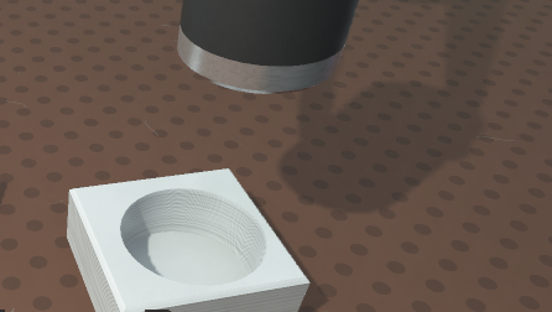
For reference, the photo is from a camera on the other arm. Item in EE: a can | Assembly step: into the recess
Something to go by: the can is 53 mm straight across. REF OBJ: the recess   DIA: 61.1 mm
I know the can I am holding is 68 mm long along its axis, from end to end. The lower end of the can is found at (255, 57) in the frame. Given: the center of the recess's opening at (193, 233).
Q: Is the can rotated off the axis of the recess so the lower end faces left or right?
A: right
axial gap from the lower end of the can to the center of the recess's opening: 76.4 mm
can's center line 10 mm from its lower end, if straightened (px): (262, 28)
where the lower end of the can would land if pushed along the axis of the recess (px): (210, 229)
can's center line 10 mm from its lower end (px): (261, 27)
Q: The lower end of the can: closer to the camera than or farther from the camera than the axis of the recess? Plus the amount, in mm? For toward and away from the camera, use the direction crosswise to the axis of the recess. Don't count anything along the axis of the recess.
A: 5.3 mm farther
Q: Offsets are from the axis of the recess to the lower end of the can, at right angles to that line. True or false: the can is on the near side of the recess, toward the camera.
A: False
